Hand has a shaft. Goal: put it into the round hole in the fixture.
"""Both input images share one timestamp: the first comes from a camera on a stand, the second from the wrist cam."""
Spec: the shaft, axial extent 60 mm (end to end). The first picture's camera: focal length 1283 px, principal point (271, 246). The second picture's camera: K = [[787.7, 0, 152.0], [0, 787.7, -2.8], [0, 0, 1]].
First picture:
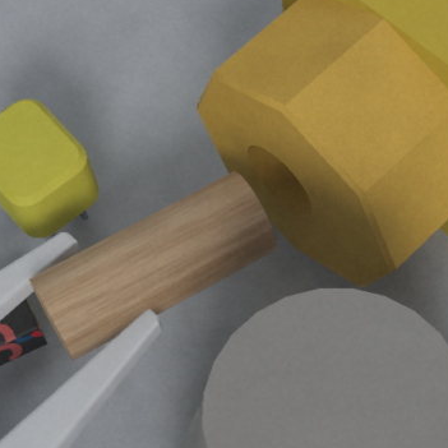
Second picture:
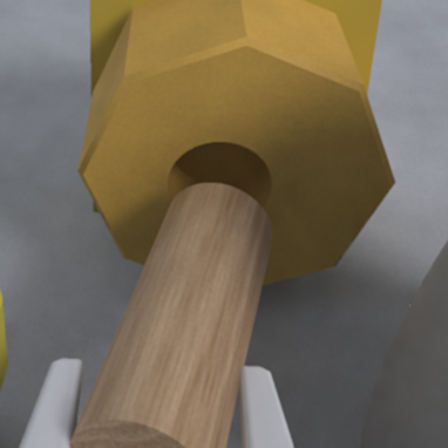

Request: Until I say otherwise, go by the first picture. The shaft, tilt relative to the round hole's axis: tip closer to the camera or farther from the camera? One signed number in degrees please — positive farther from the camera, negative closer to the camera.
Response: -5
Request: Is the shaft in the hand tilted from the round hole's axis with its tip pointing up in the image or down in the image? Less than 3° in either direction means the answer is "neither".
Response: down
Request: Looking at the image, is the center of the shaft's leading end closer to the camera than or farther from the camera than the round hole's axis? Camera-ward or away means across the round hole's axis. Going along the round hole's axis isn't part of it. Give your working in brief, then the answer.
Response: The first picture: tip at (254, 211), round hole at (279, 181)
The second picture: tip at (219, 227), round hole at (219, 184)
Let g be the gap along the axis, d the offset away from the first picture's camera, and s the offset downward in the first picture
s ≈ 1.5 mm
In the first picture it looks 10.4 mm out along the axis: 0.95 g + 0.32 d = 10.4
In the second picture it looks -0.7 mm across the axis (right is positive): -0.51 d + 0.86 s = -0.7
Solving: g = 9.6 mm, d = 3.9 mm
Final answer: farther
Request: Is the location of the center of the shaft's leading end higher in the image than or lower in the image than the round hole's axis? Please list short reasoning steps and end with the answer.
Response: Tip at (254, 211), round hole at (279, 181)
Gap along the axis ≈ 9.6 mm
Pushed straight in, it lands at (279, 188)
Its miss has a component of 5.7 px down in the image
Scale that way ≈ 3.75 px/mm
Offset = 5.7 / 3.75 = 1.5 mm
Final answer: lower
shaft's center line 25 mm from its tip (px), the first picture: (171, 255)
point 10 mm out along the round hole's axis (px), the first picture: (252, 205)
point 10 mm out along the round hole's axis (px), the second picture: (221, 213)
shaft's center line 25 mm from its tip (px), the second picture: (192, 309)
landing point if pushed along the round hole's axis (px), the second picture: (217, 199)
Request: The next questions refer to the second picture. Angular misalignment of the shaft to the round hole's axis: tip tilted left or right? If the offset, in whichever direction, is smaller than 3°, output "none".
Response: right
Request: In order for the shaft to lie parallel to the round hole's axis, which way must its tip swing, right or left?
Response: left
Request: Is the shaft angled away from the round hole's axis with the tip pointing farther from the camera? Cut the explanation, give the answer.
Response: yes
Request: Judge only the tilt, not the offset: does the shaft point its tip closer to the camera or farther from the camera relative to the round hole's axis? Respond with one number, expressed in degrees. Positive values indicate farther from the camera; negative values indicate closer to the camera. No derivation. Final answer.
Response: 3
